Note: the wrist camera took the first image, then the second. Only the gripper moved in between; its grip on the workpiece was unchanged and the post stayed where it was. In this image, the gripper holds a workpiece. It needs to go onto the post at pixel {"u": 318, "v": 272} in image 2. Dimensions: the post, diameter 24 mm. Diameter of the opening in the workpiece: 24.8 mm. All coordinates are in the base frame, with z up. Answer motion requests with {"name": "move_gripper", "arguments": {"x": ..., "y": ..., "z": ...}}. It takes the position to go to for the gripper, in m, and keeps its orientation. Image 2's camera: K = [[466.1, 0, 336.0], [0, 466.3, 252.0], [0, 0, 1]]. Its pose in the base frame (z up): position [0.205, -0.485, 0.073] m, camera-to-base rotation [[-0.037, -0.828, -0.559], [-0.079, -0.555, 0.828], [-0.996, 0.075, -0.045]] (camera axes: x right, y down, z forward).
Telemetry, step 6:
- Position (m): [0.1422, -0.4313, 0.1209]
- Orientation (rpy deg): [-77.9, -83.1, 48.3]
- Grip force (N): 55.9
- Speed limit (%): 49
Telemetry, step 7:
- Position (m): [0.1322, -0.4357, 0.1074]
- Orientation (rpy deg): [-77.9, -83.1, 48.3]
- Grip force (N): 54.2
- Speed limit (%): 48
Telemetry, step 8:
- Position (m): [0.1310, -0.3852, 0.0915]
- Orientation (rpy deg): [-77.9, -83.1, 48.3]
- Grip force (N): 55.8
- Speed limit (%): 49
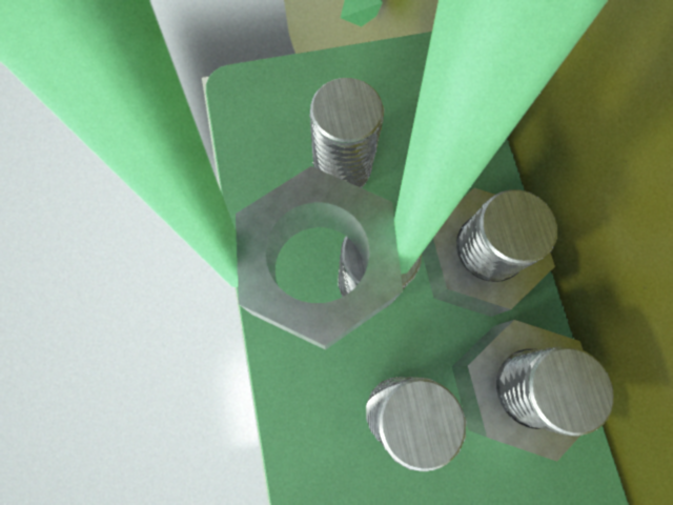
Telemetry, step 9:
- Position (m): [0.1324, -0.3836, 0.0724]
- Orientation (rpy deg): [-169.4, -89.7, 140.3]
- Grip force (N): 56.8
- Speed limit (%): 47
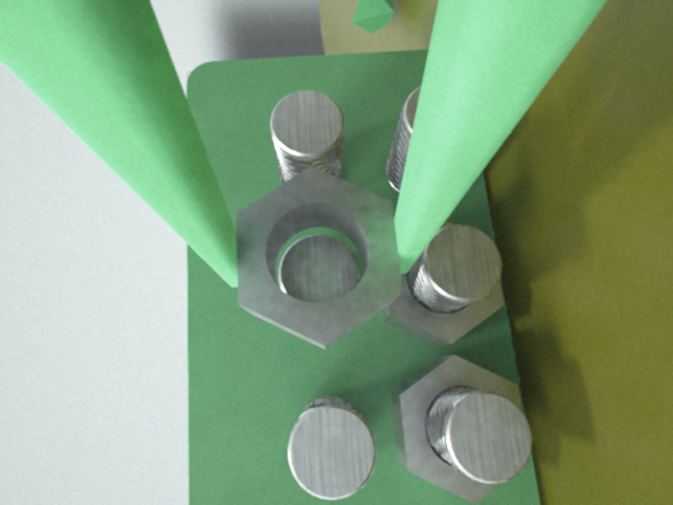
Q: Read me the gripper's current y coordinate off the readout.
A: -0.3836

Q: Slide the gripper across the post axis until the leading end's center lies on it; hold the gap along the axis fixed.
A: {"name": "move_gripper", "arguments": {"x": 0.1322, "y": -0.3838, "z": 0.0727}}

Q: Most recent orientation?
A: [-169.4, -89.7, 140.3]

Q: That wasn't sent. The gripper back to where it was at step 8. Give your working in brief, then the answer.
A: Now at [0.1324, -0.3836, 0.0724]
Move by [-0.0014, -0.0016, 0.0191]
x: 0.1324 - 0.0014 = 0.1310
y: -0.3836 - 0.0016 = -0.3852
z: 0.0724 + 0.0191 = 0.0915
Answer: {"name": "move_gripper", "arguments": {"x": 0.1310, "y": -0.3852, "z": 0.0915}}
